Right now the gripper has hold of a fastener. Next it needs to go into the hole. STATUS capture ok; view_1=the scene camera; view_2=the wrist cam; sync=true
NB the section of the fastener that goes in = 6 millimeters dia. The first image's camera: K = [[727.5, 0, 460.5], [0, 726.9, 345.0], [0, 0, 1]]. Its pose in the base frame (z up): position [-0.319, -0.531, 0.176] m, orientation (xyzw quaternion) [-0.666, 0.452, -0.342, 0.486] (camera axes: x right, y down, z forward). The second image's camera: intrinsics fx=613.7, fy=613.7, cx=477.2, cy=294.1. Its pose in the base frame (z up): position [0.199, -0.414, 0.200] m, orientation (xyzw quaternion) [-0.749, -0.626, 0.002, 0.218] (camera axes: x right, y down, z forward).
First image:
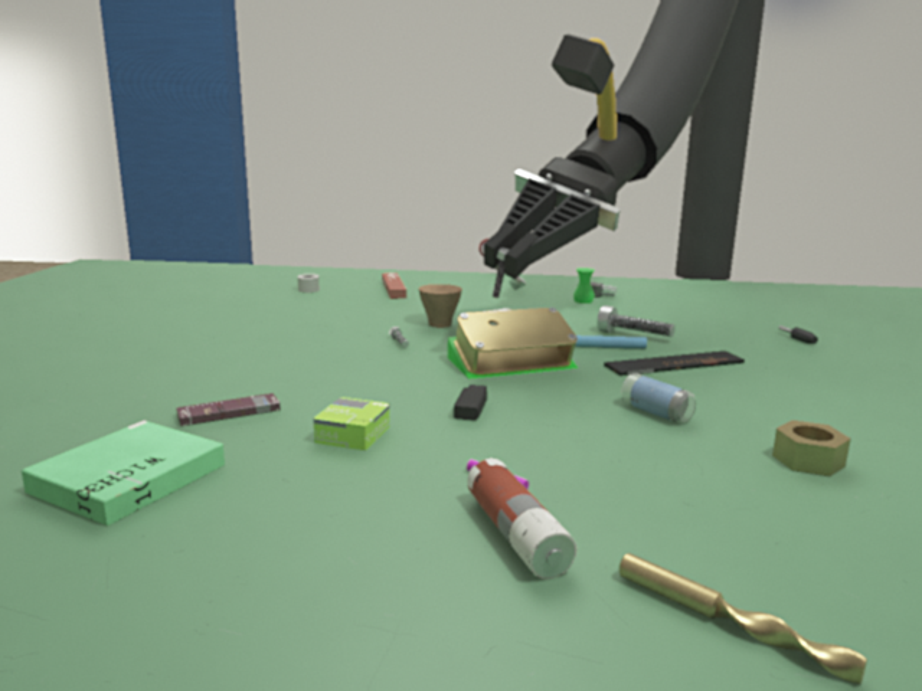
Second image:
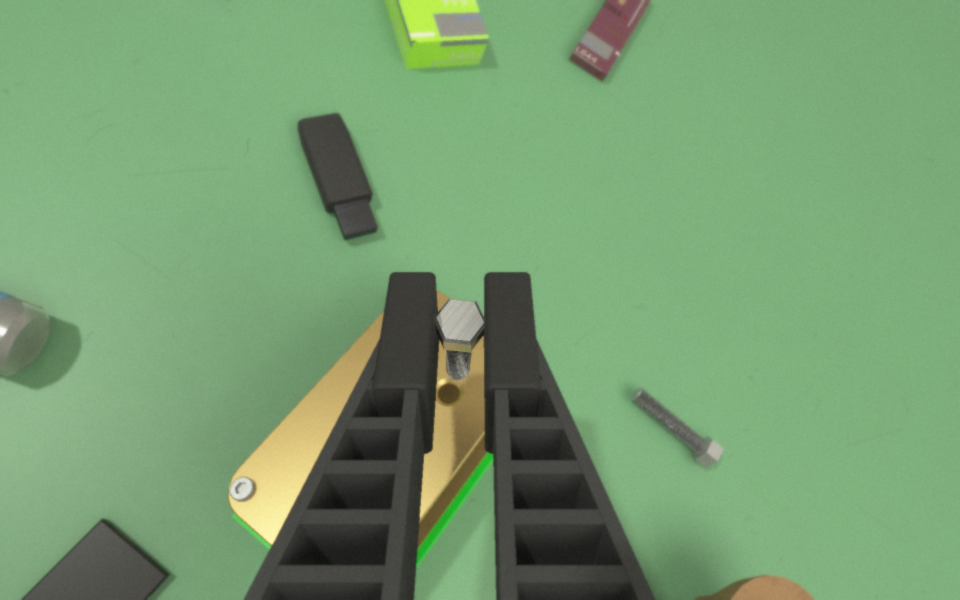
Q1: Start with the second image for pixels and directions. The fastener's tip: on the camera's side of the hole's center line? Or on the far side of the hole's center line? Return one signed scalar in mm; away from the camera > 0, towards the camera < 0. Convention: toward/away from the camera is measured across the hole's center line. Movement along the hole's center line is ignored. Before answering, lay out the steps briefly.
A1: The second image: tip at (457, 369), hole at (448, 391)
The first image: tip at (495, 297), hole at (493, 322)
Let g be the gap along the axis, d the offset away from the second image's camera, and s the offset to the right in the second image
s ≈ 3.0 mm
In the second image it looks 5.3 mm out along the axis: 0.39 g + 0.92 d - 0.02 s = 5.3
In the first image it looks 18.8 mm out along the axis: 0.84 g - 0.5 d + 0.22 s = 18.8
Solving: g = 20.0 mm, d = -2.7 mm
Final answer: -2.7

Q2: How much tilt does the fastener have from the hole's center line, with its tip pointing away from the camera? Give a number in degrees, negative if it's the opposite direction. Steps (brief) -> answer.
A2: Tip at (457, 369)
30 mm back along its center line: (459, 330)
If it were straight, that would be at (453, 309)
The difference has a component of 20.5 px towards the camera
At about 4.21 px/mm, that's 20.5 / 4.21 = 4.9 mm
Its rear end leans asin(4.9 / 30) = 9° that way, so its tip points away from the camera
Final answer: 9

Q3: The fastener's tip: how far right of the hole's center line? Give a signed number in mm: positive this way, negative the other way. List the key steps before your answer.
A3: Tip at (457, 369), hole at (448, 391)
Gap along the axis ≈ 20.2 mm
Pushed straight in, it lands at (459, 399)
Its miss has a component of 10.6 px right
Scale that way ≈ 3.58 px/mm
Offset = 10.6 / 3.58 = 3.0 mm
Final answer: 3.0

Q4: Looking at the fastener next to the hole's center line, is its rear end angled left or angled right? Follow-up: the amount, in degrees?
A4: 2 degrees right
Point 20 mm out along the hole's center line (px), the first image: (497, 300)
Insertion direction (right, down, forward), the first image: [-0.12, 0.81, 0.58]
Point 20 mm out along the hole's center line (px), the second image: (445, 361)
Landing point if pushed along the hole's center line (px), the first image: (491, 319)

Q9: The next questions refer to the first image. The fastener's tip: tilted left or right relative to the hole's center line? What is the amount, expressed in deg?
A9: 2 degrees left

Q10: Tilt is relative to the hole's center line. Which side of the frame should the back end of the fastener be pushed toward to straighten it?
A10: Left
